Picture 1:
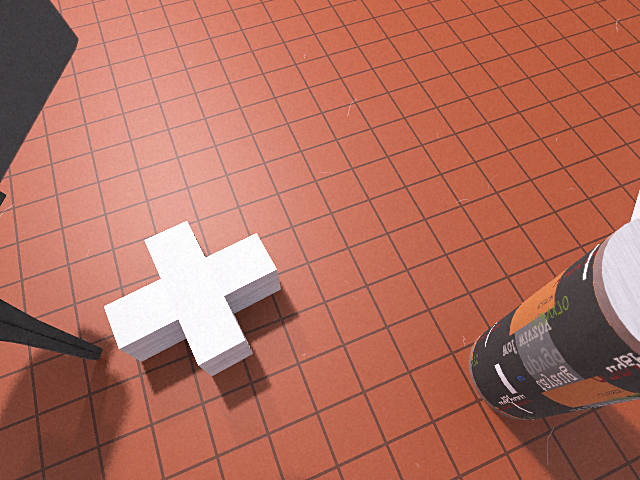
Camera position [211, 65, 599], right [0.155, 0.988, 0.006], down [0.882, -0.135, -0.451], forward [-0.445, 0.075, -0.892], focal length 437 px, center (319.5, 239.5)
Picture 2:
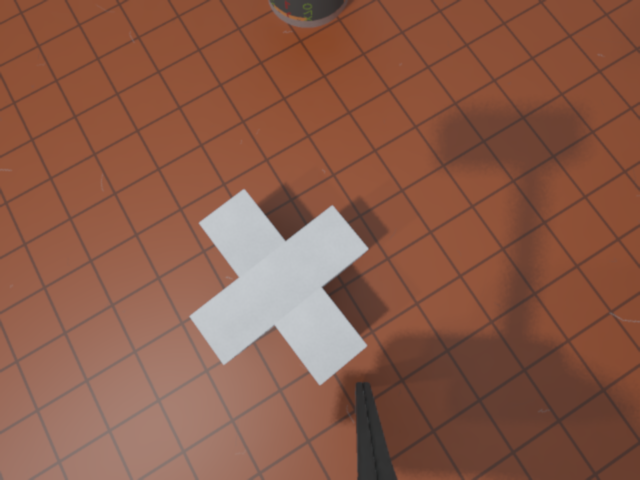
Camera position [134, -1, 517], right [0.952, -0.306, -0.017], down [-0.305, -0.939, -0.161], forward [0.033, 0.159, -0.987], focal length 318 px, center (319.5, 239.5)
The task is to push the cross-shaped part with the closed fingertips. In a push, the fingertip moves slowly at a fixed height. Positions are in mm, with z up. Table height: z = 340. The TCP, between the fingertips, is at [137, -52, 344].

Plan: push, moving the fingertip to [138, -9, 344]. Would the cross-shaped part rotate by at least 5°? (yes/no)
yes
